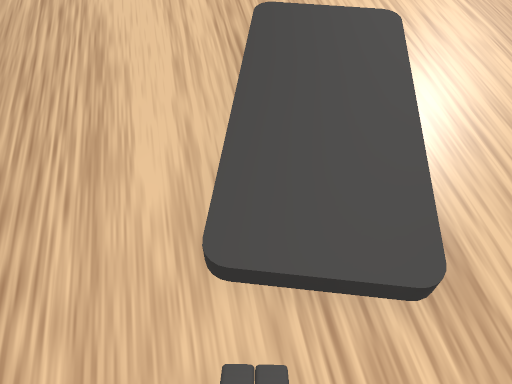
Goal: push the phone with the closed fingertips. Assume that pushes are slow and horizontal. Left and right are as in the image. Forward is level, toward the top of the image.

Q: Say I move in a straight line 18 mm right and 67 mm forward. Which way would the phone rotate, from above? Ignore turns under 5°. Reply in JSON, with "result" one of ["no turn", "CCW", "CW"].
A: {"result": "no turn"}
